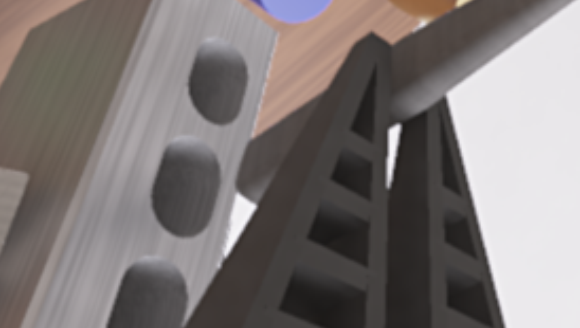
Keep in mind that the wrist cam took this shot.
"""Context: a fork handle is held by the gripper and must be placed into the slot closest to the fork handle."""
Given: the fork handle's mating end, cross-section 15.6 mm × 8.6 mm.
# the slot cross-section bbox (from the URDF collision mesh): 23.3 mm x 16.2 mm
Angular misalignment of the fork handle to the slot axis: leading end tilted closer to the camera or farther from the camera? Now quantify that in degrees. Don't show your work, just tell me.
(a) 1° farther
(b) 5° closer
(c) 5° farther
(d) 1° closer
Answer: c

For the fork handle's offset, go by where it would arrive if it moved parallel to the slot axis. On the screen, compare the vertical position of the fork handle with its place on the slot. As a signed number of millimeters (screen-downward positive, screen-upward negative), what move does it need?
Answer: -2.8 mm

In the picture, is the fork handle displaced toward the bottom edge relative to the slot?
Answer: Yes

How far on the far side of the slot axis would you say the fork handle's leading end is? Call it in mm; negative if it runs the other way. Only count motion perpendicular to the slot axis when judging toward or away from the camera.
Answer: +0.7

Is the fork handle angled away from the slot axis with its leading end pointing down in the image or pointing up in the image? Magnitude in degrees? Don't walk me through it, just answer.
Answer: down, 9°

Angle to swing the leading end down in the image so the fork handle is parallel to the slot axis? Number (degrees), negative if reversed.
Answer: -9

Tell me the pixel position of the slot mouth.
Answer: (187, 185)

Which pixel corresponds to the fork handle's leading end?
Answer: (247, 178)

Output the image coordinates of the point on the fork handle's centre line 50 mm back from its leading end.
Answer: (415, 71)

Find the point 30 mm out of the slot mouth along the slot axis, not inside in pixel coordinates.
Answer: (290, 148)

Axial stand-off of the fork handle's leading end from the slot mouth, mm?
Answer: 16.2 mm

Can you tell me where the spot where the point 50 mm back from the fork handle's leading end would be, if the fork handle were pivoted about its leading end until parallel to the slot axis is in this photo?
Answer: (444, 109)

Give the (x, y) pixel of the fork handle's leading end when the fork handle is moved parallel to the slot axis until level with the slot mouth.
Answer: (194, 196)
